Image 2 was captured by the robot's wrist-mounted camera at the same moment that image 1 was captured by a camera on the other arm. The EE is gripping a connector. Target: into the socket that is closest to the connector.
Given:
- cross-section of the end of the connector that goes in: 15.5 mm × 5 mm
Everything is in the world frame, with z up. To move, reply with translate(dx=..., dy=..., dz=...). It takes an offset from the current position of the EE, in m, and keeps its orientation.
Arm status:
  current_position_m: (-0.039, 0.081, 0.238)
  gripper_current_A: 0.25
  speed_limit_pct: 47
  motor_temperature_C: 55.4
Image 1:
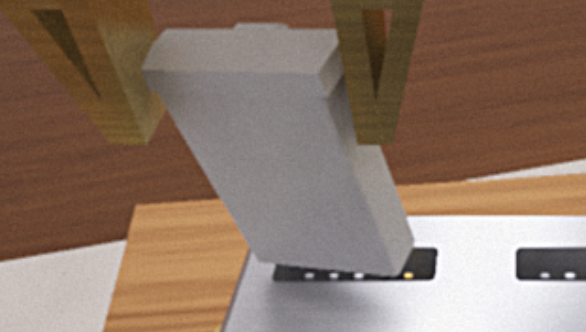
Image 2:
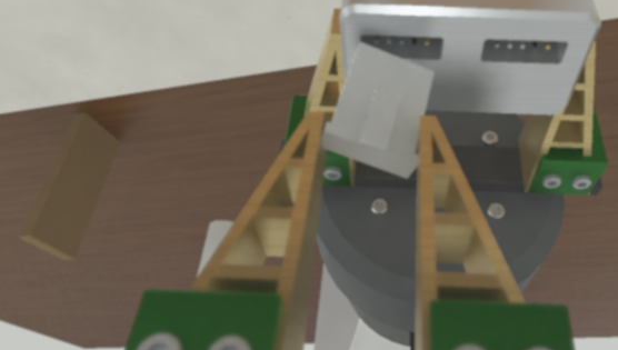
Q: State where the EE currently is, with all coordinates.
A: (-0.039, 0.081, 0.238)
